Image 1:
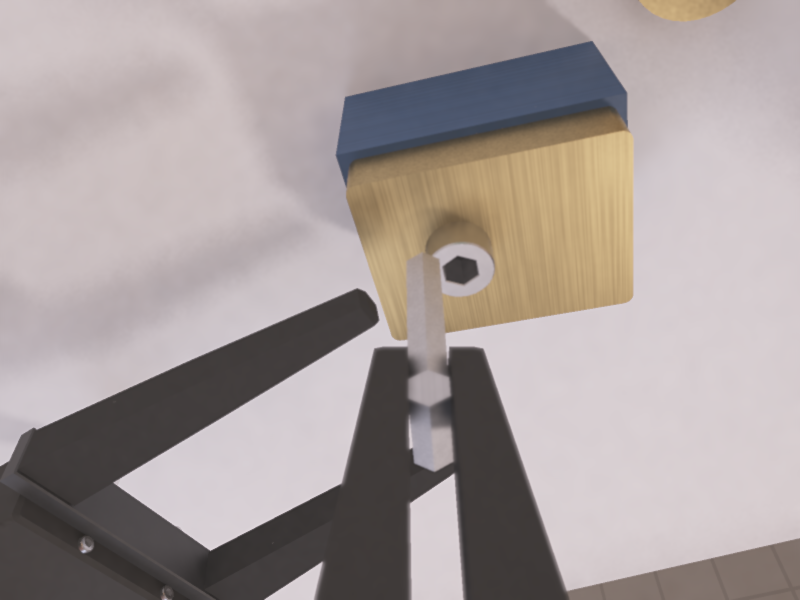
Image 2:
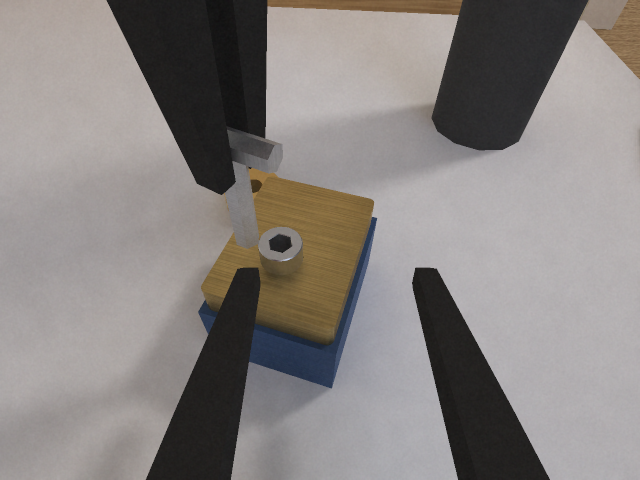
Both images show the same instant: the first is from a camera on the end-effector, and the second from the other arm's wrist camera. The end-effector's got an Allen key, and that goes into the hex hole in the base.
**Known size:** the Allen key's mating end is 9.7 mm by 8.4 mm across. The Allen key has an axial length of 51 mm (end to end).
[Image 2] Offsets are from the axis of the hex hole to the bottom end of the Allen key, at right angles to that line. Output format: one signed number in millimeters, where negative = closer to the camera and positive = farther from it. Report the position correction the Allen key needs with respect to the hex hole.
2.8

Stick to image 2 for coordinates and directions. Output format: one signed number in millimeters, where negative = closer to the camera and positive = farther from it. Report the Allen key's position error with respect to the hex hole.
-2.8

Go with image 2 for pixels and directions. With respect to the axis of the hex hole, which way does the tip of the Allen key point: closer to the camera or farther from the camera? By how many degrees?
0 degrees

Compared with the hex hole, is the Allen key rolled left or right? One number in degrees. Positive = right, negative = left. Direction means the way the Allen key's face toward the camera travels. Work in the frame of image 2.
-8

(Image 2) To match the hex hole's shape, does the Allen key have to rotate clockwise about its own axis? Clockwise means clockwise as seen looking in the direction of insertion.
No
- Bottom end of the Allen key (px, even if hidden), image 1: [423, 266]
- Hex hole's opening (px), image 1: [460, 271]
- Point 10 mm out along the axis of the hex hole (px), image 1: [463, 294]
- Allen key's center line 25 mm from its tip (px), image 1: [426, 332]
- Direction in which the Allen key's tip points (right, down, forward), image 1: [0.00, -0.64, 0.77]
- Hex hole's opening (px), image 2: [280, 242]
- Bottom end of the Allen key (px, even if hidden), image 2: [248, 240]
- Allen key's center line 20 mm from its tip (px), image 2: [241, 204]
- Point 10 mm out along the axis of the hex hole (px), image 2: [279, 227]
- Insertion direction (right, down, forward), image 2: [-0.02, 0.64, 0.77]
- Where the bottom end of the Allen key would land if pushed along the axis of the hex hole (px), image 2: [250, 252]
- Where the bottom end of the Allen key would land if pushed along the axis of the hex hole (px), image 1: [422, 248]

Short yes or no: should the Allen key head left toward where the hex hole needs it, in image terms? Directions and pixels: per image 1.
No

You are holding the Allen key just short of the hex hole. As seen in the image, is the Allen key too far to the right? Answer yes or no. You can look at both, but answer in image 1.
No
